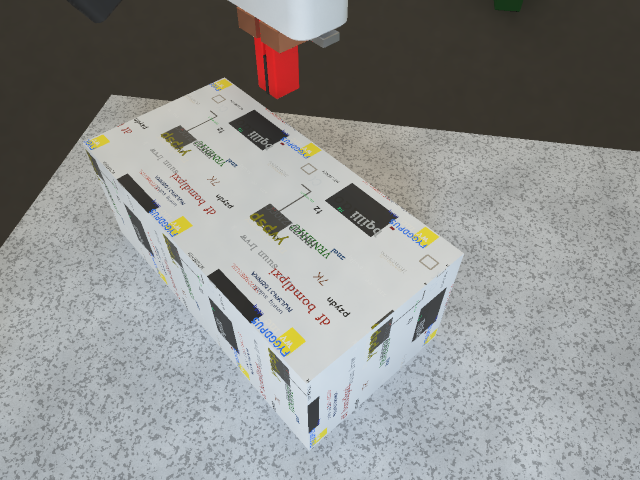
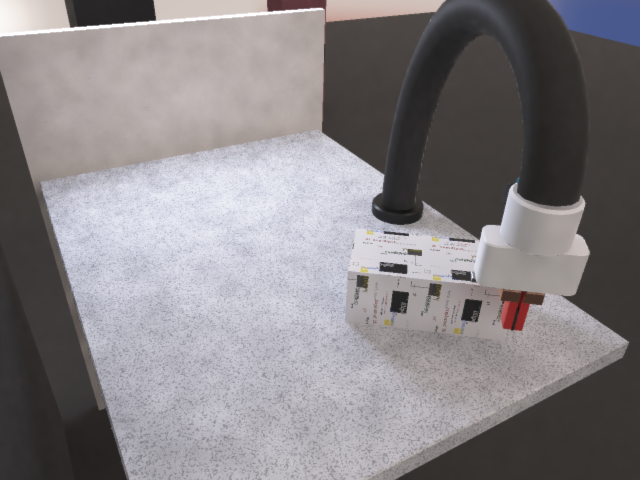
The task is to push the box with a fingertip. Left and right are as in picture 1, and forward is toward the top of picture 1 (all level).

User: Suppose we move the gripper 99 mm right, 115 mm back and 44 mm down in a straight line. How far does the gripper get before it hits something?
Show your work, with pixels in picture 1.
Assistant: Path of the gripper's tip: [279, 88] to [424, 249]
Height above the table: 60 mm to 16 mm
Nothing is in the way.
Answer: All the way
